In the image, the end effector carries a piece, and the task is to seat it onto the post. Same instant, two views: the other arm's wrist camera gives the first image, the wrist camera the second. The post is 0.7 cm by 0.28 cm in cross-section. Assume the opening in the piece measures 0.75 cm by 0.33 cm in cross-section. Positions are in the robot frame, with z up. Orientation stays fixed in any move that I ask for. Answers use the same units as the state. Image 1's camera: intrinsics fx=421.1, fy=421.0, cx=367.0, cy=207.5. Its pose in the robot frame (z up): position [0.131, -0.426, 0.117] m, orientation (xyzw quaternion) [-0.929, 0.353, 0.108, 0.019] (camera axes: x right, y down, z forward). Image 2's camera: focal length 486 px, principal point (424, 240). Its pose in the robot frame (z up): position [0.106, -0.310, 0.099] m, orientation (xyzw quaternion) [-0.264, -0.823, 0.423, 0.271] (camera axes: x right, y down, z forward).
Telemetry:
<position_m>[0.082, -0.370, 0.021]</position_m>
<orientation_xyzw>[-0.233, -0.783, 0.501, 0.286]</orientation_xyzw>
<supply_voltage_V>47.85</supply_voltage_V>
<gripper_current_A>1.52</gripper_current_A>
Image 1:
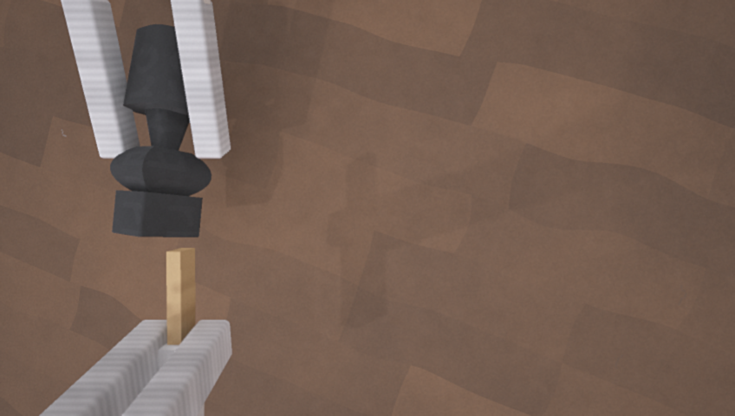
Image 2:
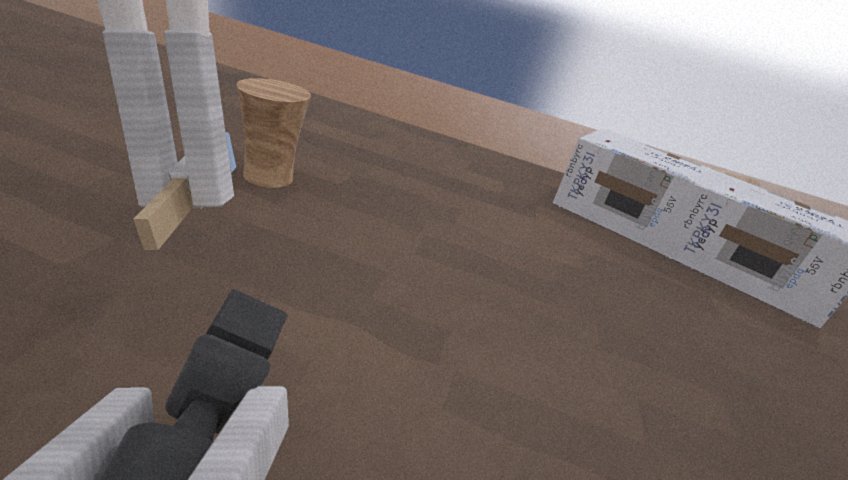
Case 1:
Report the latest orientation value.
[-0.233, -0.783, 0.501, 0.286]

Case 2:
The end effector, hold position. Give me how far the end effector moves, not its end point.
[0.000, 0.000, 0.000]

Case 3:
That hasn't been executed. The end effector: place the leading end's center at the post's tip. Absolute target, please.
[0.097, -0.384, 0.039]
